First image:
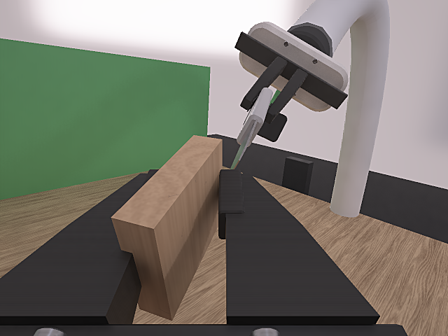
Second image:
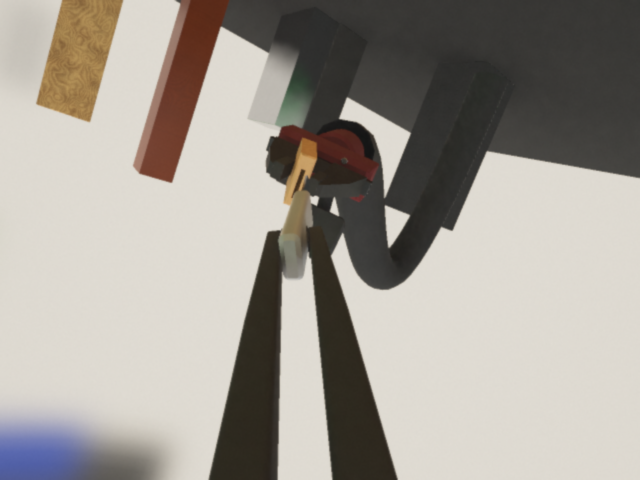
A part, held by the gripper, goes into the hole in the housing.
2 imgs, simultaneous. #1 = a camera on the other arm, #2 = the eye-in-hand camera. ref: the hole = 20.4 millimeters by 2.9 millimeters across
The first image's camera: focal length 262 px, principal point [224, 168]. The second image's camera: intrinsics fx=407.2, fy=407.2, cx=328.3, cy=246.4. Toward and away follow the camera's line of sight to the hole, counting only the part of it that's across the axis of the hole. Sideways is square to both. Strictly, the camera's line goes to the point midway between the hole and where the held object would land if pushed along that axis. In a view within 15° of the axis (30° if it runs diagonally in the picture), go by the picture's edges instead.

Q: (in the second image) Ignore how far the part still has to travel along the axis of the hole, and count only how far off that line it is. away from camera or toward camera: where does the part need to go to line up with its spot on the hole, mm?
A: away from camera, 3.8 mm

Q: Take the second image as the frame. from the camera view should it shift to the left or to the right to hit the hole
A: to the left

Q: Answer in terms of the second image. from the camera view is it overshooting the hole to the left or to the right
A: to the right

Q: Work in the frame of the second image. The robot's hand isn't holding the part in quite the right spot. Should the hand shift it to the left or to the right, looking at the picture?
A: It should shift it to the left.

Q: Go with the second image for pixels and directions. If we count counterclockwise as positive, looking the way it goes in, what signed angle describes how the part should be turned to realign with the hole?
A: -25°

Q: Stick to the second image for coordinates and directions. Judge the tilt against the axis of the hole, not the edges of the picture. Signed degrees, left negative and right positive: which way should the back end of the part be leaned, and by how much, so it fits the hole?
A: +4°
